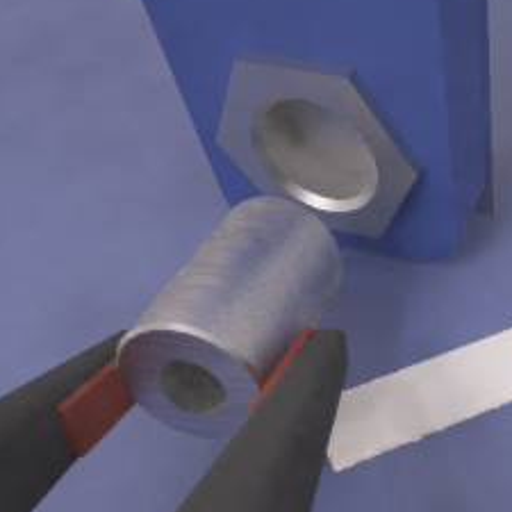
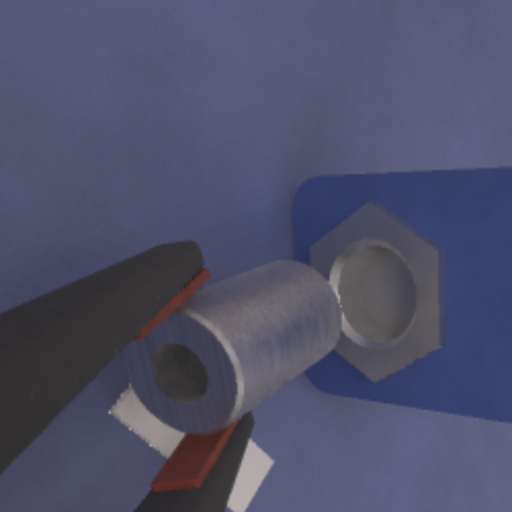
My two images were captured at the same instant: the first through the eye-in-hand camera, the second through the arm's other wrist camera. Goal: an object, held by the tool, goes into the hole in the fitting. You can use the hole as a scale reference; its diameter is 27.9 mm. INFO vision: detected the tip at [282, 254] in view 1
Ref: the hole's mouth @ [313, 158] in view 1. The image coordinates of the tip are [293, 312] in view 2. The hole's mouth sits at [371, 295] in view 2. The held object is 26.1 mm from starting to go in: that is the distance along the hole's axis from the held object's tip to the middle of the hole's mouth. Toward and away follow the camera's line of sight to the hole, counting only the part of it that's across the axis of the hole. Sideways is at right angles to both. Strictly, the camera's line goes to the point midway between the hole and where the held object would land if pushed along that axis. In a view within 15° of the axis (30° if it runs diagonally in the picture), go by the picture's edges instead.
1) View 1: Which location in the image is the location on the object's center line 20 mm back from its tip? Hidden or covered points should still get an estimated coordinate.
[247, 304]

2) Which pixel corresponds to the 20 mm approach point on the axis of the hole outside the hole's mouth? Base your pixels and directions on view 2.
[326, 302]

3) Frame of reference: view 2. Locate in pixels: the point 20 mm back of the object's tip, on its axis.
[251, 335]

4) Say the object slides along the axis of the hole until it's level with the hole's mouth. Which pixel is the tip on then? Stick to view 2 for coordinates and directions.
[355, 302]

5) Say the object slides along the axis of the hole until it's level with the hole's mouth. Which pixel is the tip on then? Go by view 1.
[328, 179]

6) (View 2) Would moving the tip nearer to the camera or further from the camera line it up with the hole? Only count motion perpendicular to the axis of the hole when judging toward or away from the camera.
Nearer

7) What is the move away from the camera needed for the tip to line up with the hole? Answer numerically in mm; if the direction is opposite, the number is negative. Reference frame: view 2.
-6.2

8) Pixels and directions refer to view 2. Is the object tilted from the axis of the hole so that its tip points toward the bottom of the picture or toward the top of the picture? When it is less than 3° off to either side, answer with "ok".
Up

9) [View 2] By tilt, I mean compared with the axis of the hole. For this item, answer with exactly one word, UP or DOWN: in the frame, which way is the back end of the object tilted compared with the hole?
DOWN

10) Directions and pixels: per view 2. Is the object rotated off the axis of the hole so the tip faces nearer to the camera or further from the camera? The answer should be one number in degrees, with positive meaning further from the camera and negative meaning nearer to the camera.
+12

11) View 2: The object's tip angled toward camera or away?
away

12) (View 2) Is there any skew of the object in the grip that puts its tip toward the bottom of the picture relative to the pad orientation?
Yes

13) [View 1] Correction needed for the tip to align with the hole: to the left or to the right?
Left
